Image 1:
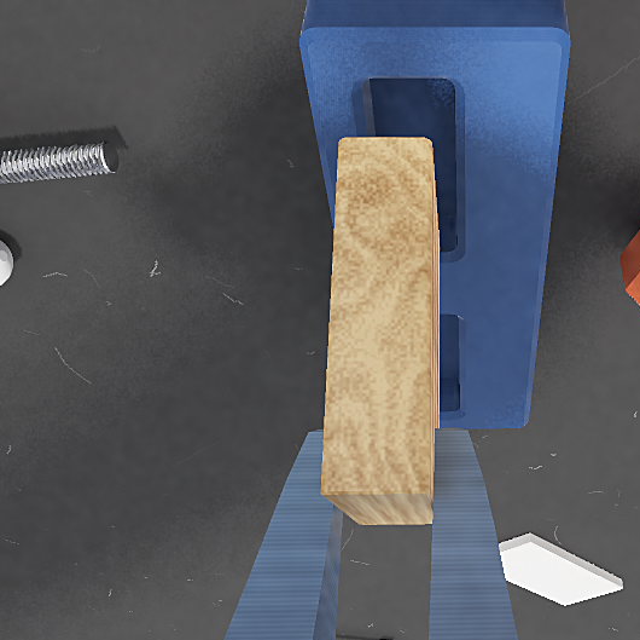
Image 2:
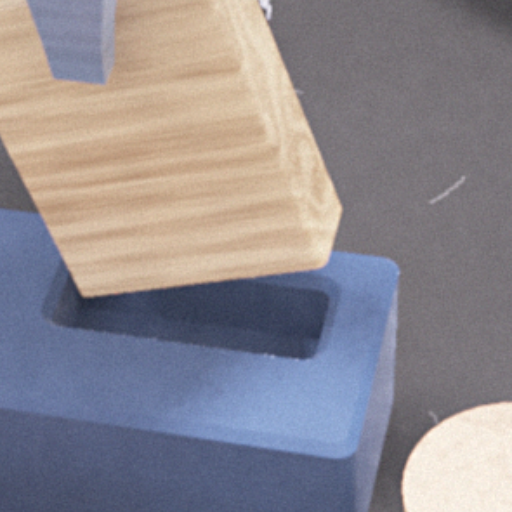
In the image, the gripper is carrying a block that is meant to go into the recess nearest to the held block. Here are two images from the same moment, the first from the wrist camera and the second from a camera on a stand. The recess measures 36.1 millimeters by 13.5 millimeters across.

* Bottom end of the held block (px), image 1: [395, 199]
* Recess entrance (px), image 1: [414, 180]
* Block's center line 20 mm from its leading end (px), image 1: [392, 323]
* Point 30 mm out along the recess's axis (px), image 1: [407, 329]
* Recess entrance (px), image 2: [190, 300]
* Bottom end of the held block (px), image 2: [210, 252]
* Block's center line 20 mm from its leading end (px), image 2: [156, 136]
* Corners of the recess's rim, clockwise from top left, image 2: [74, 250], [333, 284], [314, 354], [47, 317]
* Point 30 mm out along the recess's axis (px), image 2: [182, 126]
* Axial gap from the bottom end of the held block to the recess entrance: 7 mm
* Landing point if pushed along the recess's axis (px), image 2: [211, 290]
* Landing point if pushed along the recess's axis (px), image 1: [397, 169]
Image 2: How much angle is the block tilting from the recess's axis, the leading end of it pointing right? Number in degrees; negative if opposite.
18
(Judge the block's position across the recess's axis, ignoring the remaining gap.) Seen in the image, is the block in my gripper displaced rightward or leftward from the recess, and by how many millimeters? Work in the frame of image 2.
Rightward, 3 mm
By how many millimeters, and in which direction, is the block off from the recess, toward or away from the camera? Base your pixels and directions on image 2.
2 mm away from the camera
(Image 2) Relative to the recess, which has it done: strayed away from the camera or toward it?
away
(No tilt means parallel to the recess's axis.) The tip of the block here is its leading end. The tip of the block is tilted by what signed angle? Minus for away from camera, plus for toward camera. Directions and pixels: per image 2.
+5°
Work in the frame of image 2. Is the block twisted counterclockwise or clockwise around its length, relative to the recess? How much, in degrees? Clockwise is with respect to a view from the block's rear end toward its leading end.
0°
